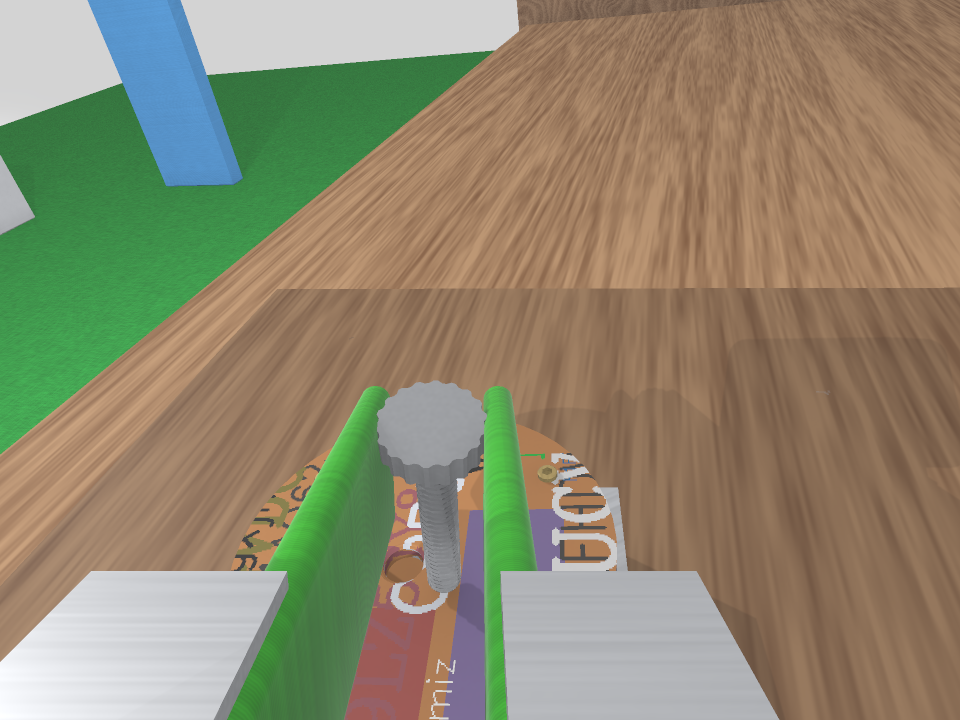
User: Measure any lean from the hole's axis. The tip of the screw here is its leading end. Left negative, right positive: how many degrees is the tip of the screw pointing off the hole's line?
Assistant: -4°

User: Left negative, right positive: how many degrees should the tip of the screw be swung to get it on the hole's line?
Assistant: 4°

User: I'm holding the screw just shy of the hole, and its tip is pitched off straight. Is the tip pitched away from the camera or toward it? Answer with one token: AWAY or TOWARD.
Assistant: AWAY

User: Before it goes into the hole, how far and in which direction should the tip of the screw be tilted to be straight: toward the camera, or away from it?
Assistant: 11° toward the camera

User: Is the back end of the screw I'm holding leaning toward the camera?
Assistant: Yes.

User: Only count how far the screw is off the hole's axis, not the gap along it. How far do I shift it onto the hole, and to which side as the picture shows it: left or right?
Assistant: 6.3 mm to the left

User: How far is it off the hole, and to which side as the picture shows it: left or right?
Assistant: 6.3 mm to the right

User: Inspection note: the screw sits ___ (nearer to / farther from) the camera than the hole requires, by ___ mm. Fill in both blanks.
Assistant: Nearer to, 7.8 mm

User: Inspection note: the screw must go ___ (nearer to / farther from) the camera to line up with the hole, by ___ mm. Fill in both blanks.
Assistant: Farther from, 7.8 mm

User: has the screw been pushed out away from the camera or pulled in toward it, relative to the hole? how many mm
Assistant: pulled in toward the camera, 7.8 mm
